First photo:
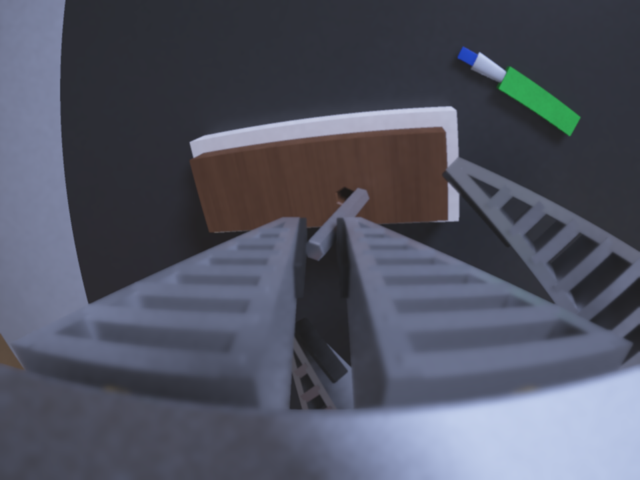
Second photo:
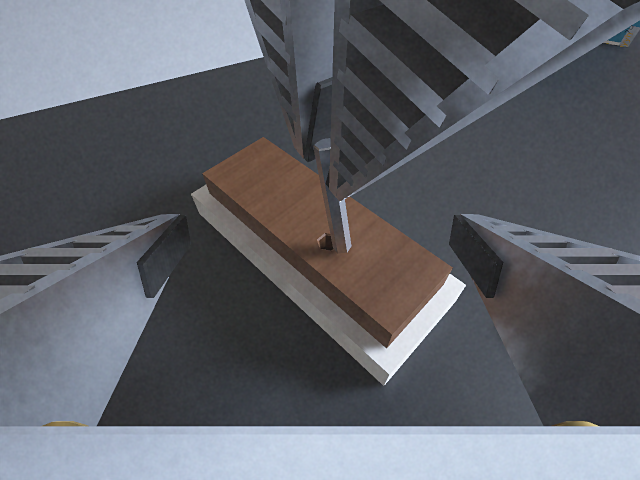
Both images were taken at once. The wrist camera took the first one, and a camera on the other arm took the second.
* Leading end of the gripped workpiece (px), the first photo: (361, 195)
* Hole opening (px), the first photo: (345, 197)
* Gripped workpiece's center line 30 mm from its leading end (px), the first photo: (327, 235)
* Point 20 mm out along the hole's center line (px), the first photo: (336, 220)
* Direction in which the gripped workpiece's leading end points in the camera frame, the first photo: [0.40, -0.47, 0.79]
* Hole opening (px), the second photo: (328, 241)
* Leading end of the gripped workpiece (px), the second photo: (342, 247)
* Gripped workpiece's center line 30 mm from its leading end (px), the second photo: (329, 172)
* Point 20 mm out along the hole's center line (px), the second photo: (328, 201)
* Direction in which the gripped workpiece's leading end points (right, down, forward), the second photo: [0.16, 0.69, 0.70]
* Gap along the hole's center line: 1.5 mm
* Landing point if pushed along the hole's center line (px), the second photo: (342, 250)
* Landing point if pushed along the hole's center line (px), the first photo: (361, 194)
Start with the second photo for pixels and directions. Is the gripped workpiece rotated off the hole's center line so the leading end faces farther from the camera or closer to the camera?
Closer
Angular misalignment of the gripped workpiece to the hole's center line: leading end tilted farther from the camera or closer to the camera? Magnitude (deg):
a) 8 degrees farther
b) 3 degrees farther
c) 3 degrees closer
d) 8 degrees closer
d
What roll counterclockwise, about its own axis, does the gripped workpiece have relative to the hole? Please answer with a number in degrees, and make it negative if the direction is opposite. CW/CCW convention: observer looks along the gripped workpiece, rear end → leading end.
15
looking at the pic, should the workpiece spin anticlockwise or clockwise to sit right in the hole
clockwise
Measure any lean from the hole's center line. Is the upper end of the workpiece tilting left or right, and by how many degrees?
Left, 9 degrees
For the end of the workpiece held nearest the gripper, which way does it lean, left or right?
left
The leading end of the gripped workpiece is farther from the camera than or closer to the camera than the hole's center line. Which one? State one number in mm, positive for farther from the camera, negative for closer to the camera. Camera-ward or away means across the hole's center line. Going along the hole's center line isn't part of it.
-3.2
